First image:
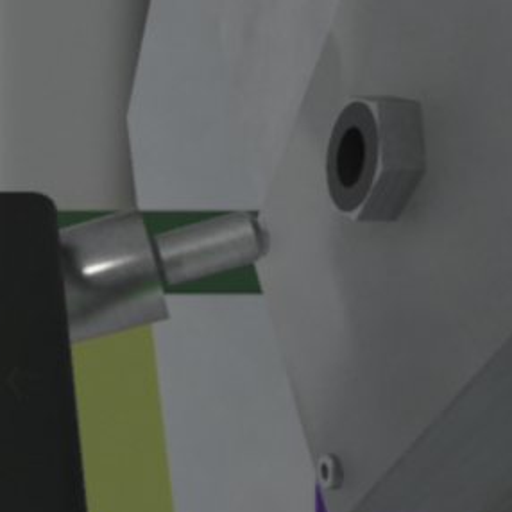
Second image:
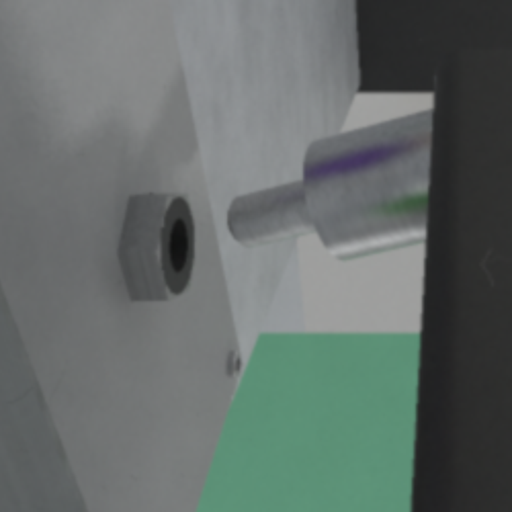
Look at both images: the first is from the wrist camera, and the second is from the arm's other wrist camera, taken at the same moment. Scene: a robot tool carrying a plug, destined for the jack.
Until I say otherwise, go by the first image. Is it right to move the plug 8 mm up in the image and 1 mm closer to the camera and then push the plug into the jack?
No. Tilt the plug's rear end 17° up in the image and 10° closer to the camera, pivoting on its leading end. Then make that move, and guide it straight in.
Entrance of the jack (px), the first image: [350, 157]
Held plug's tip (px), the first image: [258, 233]
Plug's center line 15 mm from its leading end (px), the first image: [117, 272]
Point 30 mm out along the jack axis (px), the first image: [53, 157]
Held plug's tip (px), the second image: [237, 223]
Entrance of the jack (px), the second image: [178, 245]
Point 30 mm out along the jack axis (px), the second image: [446, 245]
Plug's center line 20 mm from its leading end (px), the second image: [416, 179]
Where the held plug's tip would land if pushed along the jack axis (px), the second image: [154, 223]
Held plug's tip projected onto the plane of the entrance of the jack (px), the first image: [341, 233]
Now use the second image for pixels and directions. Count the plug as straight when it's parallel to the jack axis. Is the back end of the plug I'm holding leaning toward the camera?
Yes.
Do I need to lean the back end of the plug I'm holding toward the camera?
No.
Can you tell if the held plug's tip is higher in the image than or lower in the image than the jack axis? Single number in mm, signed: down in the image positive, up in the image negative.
-2
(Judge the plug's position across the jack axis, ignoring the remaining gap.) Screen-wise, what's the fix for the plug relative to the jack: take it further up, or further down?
Take it further down on the screen.
